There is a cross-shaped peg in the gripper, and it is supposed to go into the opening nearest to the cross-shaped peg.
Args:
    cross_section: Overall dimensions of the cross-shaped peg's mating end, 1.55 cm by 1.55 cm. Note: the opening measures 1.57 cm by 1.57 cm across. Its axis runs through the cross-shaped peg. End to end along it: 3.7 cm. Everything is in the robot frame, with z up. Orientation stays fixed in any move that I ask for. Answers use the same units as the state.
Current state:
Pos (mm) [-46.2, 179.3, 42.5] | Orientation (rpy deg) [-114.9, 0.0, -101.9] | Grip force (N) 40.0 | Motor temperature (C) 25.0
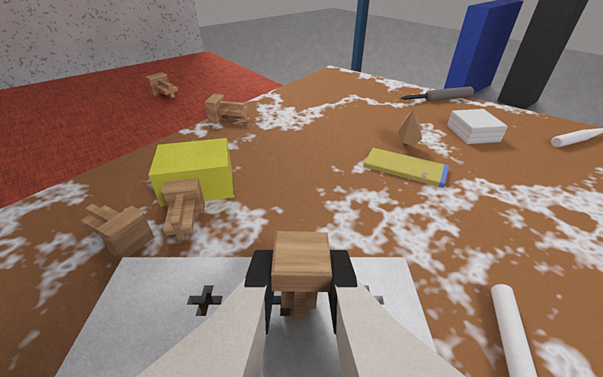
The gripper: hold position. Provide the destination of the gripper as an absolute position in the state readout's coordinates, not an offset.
[-46.2, 179.3, 42.5]
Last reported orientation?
[-114.9, 0.0, -101.9]
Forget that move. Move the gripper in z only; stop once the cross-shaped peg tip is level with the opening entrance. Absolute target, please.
[-46.2, 179.3, 42.1]
